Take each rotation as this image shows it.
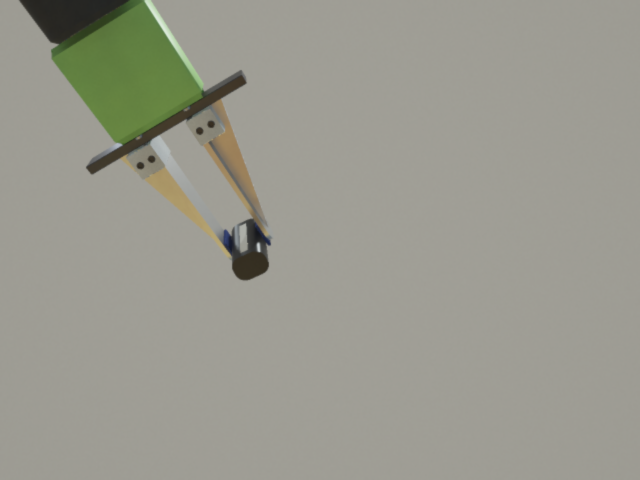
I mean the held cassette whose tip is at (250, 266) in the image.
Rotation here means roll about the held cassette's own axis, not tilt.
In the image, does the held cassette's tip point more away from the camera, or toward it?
Toward
